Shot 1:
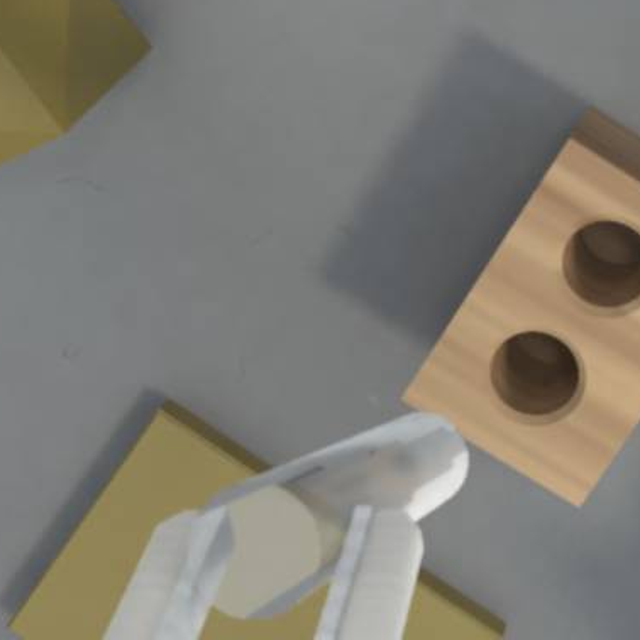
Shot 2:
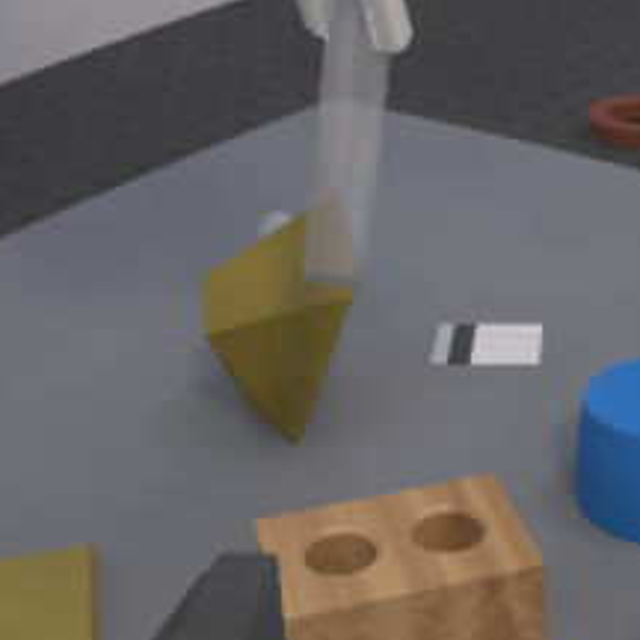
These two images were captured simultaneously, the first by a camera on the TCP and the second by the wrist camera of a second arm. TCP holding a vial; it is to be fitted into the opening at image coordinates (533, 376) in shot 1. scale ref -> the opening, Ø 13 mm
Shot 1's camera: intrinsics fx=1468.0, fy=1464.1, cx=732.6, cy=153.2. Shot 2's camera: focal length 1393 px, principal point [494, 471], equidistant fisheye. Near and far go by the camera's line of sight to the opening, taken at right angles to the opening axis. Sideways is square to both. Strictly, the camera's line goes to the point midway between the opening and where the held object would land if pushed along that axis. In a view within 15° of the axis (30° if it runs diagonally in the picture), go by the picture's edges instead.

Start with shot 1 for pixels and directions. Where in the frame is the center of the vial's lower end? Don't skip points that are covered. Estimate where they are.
[423, 458]
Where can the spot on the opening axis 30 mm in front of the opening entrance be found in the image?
[494, 466]
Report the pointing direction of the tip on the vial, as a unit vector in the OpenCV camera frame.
[0.05, 0.07, 1.00]
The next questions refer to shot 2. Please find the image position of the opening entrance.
[340, 549]
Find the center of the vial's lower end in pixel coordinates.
[333, 279]
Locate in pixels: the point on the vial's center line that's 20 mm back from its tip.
[346, 160]
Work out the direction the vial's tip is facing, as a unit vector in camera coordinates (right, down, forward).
[-0.12, 0.93, 0.34]
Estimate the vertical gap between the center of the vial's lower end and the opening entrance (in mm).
48.1
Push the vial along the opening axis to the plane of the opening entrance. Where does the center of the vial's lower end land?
[359, 517]
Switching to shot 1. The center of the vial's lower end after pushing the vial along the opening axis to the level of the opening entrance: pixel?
[501, 315]
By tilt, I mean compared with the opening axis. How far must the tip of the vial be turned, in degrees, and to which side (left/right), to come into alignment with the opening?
9 degrees, left
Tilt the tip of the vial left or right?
Left
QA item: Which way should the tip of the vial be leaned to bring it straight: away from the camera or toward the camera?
The tip should be leaned 14° toward the camera.
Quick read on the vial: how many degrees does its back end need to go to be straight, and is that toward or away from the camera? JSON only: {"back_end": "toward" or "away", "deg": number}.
{"back_end": "away", "deg": 14}
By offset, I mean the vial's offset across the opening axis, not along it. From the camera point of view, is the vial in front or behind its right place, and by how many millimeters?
In front, 6.4 mm
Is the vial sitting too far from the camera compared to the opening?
No
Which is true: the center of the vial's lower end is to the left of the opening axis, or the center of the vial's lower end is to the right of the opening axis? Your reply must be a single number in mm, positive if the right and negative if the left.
-7.8
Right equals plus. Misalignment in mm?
-7.8 mm
